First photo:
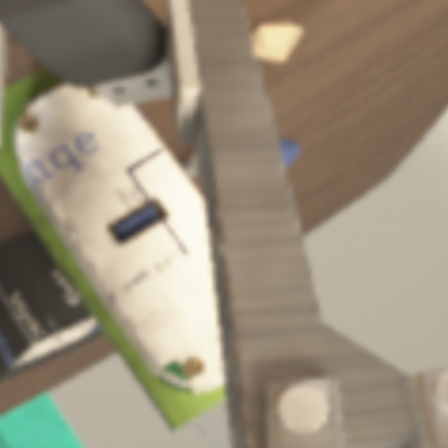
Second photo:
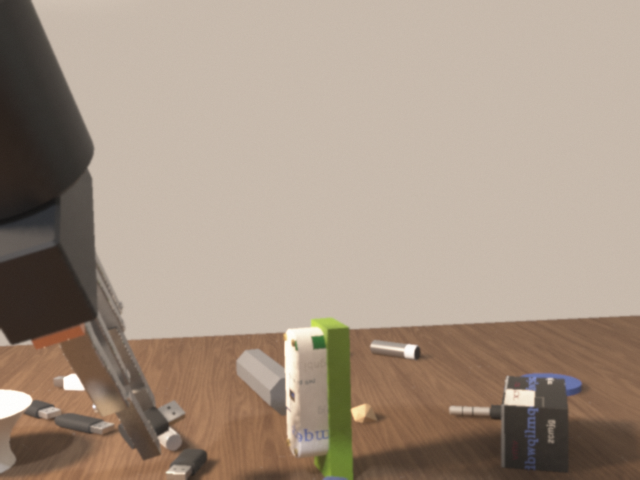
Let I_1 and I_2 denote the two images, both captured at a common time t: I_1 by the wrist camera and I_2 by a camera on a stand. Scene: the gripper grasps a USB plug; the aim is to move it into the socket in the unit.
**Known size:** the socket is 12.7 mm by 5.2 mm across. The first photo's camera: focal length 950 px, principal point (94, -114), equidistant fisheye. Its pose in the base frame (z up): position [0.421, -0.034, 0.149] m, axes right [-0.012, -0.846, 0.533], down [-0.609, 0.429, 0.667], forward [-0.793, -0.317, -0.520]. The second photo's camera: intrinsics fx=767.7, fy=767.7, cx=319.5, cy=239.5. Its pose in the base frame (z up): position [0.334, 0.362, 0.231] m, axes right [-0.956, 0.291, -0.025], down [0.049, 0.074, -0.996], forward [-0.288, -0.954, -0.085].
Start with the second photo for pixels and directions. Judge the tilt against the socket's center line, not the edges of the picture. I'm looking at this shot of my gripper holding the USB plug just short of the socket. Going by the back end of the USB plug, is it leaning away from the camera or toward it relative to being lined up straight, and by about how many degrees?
Toward the camera, 17°
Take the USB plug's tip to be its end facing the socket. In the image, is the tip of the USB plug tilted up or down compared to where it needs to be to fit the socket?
up
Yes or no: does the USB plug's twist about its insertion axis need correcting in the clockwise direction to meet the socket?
No
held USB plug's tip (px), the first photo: (149, 88)
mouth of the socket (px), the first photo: (138, 221)
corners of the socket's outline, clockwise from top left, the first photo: (106, 227), (156, 197), (169, 215), (120, 246)
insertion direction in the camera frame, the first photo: [0.01, 0.61, 0.79]
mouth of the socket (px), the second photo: (292, 395)
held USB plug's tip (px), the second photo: (179, 408)
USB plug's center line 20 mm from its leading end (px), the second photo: (149, 424)
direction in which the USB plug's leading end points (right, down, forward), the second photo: [0.75, -0.32, 0.58]
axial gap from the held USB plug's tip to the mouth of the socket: 66.3 mm
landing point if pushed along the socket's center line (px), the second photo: (291, 396)
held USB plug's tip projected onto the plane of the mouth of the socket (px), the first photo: (137, 217)
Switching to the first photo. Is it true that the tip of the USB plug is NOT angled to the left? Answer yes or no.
yes
